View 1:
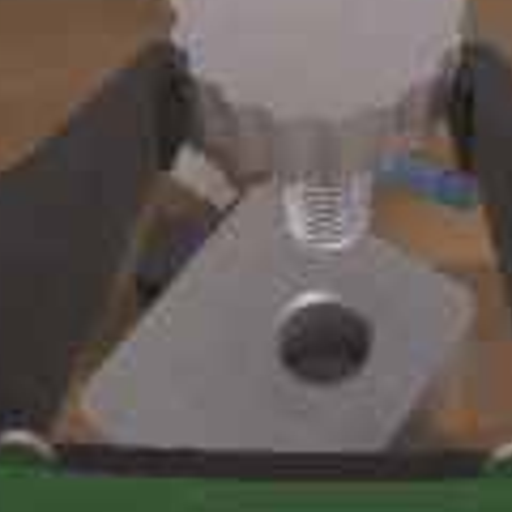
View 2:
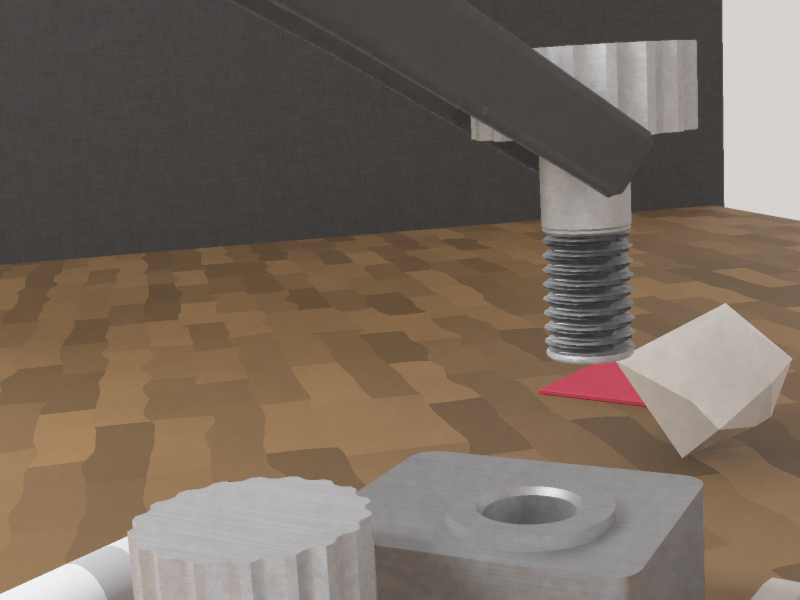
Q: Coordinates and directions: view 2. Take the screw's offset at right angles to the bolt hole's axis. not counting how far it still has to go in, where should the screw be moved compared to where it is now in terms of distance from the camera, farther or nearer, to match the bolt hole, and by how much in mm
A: nearer, 2.6 mm
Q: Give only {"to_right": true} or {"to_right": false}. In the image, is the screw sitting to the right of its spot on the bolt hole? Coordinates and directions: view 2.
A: {"to_right": true}
